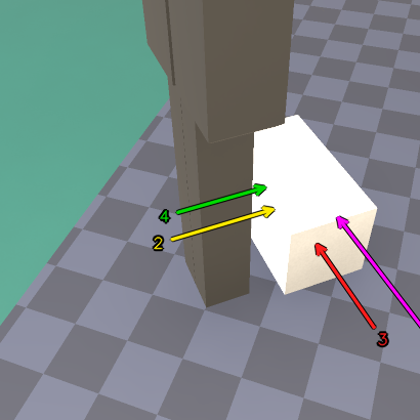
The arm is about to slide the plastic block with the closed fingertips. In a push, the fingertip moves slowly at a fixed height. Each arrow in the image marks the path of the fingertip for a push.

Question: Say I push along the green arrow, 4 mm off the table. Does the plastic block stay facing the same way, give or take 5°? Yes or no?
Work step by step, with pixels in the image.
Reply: The push goes from [177, 212] to [264, 187].
In the image, it goes mostly right.
The center of mass is at [291, 199]. Projected to the push's height, it's at [289, 219].
The push's line passes above the center of mass.
Pushing right, above the center of mass, turns it clockwise.
Answer: No
